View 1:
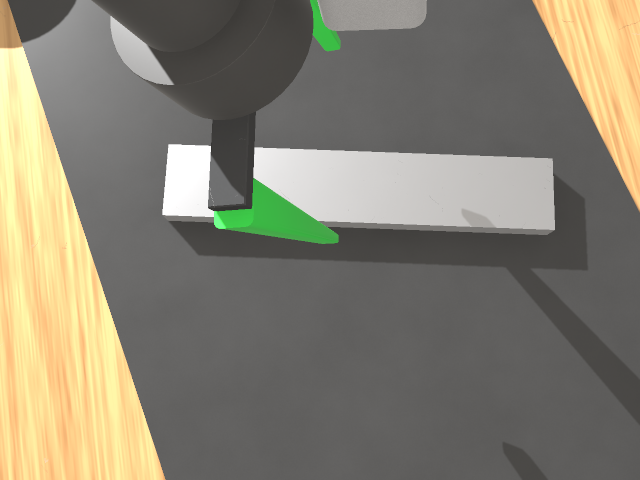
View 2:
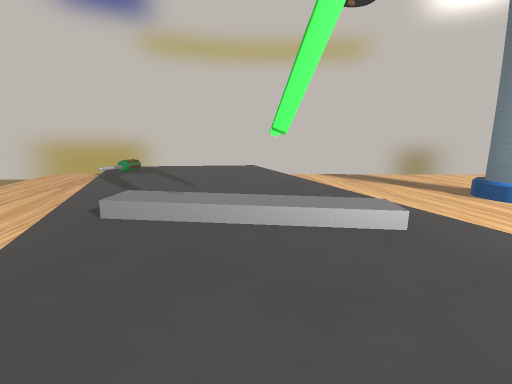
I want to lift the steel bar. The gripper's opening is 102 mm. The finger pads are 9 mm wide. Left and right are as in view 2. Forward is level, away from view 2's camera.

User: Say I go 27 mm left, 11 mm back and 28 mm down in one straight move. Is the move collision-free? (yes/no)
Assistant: yes
